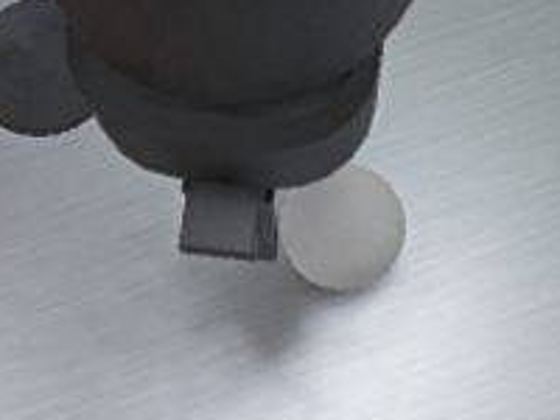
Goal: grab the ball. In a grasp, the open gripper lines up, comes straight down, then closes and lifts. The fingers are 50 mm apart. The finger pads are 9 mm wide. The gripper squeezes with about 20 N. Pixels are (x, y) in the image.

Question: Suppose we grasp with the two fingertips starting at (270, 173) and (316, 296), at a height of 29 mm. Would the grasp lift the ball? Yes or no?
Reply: No
